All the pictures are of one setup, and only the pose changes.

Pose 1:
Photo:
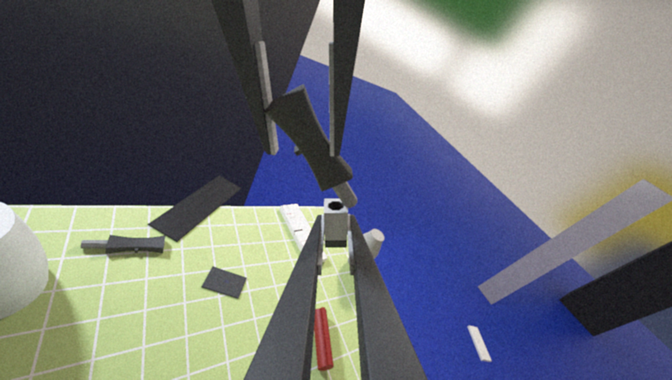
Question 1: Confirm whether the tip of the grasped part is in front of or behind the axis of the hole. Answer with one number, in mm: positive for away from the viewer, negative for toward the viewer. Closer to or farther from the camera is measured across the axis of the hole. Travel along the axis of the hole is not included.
0.3
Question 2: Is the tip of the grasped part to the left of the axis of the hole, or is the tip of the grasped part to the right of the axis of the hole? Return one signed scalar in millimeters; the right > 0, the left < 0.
7.5
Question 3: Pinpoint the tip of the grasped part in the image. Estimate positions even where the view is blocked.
(351,202)
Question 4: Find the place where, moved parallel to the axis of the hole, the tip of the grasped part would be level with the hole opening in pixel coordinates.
(351,205)

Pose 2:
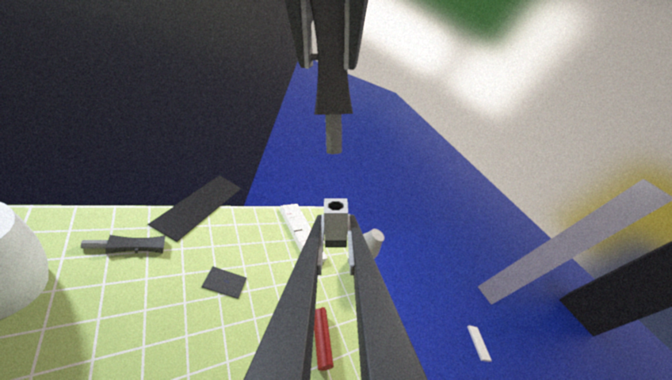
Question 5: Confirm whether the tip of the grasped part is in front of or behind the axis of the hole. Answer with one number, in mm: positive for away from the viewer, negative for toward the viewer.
3.2
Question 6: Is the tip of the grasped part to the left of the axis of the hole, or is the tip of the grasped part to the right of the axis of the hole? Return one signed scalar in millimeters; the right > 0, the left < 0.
-0.7
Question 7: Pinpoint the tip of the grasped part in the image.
(334,152)
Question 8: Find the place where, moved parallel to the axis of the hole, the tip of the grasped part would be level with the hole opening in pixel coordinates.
(334,201)

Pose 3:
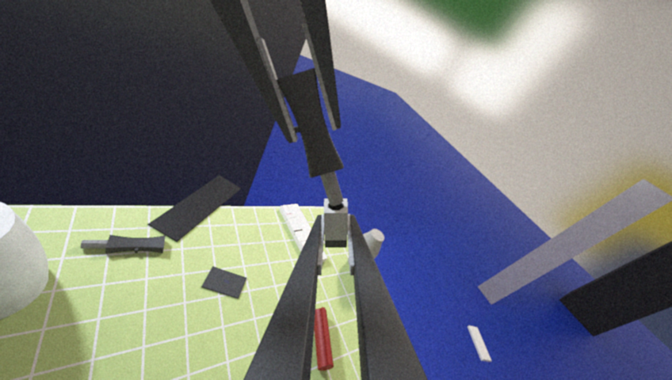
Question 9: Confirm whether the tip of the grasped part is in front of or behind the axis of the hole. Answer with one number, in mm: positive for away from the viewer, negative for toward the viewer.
-1.8
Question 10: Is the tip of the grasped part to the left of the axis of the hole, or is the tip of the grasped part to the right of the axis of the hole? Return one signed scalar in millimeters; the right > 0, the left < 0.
0.4
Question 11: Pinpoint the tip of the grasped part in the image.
(336,202)
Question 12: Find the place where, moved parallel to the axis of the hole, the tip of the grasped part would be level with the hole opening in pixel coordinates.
(336,207)

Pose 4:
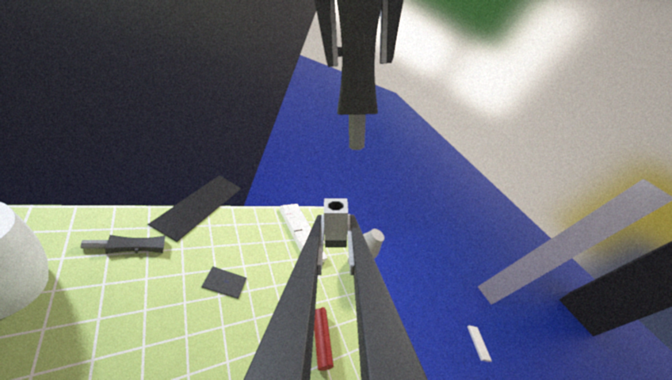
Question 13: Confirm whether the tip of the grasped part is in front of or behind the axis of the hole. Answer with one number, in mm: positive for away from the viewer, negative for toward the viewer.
4.1
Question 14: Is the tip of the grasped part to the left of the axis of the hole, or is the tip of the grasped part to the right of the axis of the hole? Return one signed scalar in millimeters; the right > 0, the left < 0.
9.0
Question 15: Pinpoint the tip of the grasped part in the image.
(356,146)
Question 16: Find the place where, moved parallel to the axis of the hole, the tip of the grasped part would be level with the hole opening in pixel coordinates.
(354,201)

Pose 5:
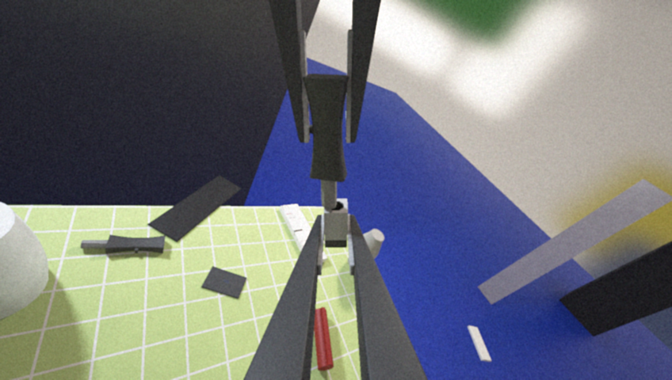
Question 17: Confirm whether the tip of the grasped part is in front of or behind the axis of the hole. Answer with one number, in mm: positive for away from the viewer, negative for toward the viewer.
-1.0
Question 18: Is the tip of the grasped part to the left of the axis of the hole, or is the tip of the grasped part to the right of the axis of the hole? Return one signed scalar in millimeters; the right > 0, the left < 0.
-3.2
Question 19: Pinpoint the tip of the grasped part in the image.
(329,205)
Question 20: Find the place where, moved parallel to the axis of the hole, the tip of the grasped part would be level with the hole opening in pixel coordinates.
(329,206)
